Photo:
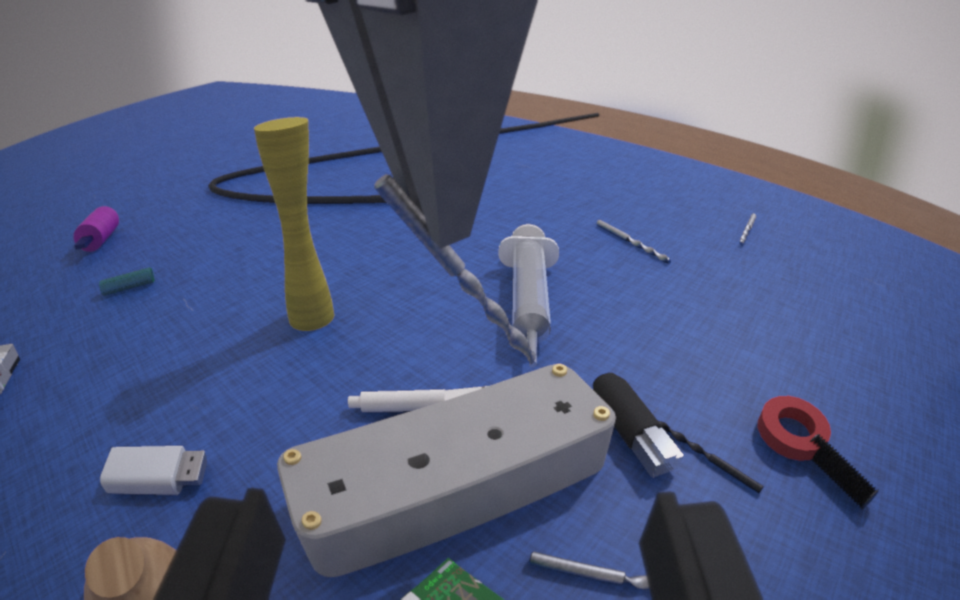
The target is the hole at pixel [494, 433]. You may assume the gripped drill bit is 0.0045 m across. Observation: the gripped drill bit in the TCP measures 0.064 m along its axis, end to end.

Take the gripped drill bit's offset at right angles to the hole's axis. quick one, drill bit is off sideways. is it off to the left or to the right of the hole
to the right
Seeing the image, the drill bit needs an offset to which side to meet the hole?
The left
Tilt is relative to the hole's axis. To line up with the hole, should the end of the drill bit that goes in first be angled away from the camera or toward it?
toward
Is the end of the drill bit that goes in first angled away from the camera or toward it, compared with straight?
away
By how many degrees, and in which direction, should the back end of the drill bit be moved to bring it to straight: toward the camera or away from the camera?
11°, away from the camera
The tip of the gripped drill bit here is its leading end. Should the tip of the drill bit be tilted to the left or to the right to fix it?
The tip should be tilted to the left.
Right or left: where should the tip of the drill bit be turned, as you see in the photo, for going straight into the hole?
left
